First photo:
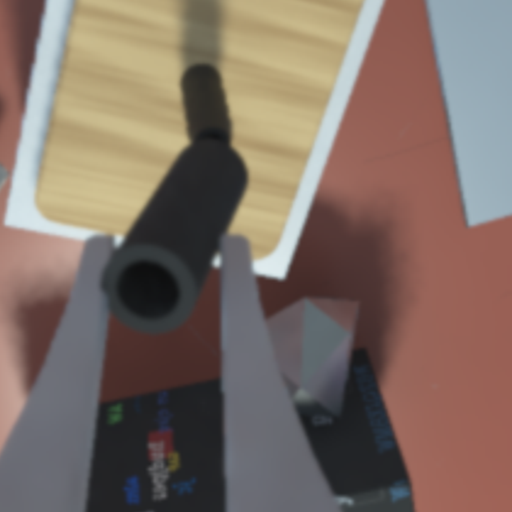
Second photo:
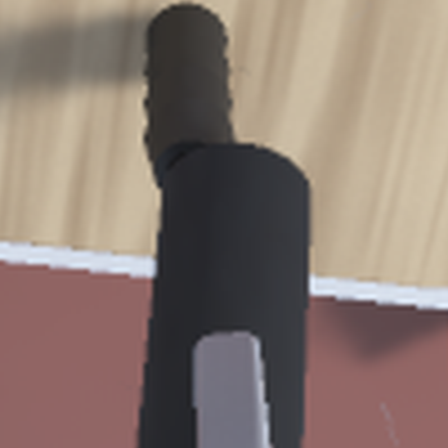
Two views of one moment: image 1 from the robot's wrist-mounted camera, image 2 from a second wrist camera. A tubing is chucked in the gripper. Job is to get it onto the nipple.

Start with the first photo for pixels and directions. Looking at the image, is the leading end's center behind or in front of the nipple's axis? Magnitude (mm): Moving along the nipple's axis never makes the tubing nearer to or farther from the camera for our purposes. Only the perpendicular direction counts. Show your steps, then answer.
The first photo: leading end at (210, 175), nipple at (212, 144)
The second photo: leading end at (236, 192), nipple at (190, 172)
Let g be the gap along the axis, d the offset away from the first photo's camera, and s the offset to the right in the first photo
s ≈ -1.1 mm
In the first photo it looks 4.8 mm out along the axis: 0.44 g + 0.9 d + 0.01 s = 4.8
In the second photo it looks 1.8 mm out along the axis: 0.49 g - 0.22 d - 0.84 s = 1.8
Solving: g = 3.4 mm, d = 3.7 mm
Answer: Behind, 3.7 mm

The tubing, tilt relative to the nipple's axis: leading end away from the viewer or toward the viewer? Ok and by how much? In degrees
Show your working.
Leading end at (210, 175)
30 mm back along its center line: (169, 251)
If it were straight, that would be at (228, 275)
The difference has a component of 29.0 px toward the viewer
At about 6.21 px/mm, that's 29.0 / 6.21 = 4.7 mm
Its back end leans asin(4.7 / 30) = 9° that way, so its leading end points away from the viewer
Answer: Away, 9 deg

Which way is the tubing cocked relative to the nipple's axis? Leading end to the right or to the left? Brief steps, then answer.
Leading end at (210, 175)
30 mm back along its center line: (169, 251)
If it were straight, that would be at (228, 275)
The difference has a component of 53.6 px to the left
At about 7.29 px/mm, that's 53.6 / 7.29 = 7.4 mm
Its back end leans asin(7.4 / 30) = 14° that way, so its leading end points to the right
Answer: Right

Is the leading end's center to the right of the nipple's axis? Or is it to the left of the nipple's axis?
Left

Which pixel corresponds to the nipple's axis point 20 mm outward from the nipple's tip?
(223, 203)

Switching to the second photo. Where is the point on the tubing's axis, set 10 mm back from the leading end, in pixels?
(230, 282)

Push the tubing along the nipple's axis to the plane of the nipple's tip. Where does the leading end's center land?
(235, 172)

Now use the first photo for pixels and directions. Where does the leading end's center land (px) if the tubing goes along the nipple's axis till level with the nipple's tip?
(209, 165)

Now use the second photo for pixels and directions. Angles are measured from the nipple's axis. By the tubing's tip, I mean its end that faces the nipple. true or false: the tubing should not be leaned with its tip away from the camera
false
